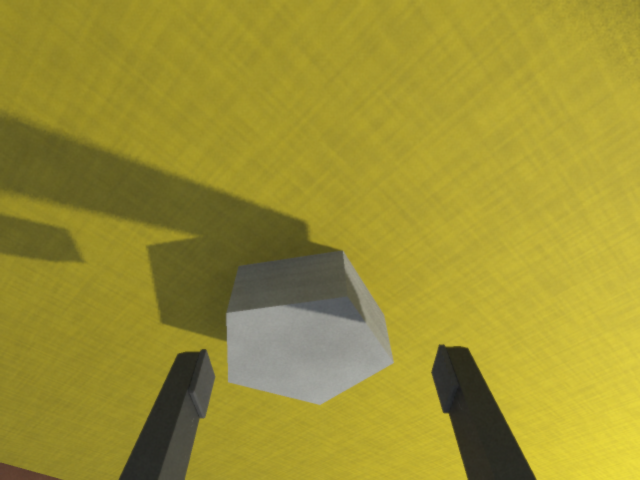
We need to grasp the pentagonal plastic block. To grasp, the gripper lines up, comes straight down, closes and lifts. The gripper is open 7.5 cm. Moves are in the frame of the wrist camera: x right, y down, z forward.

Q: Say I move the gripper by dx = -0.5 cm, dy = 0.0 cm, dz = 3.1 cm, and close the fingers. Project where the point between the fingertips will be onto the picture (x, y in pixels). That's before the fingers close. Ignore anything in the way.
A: [311, 336]

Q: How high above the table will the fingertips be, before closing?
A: 1.7 cm

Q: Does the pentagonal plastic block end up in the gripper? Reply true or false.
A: true
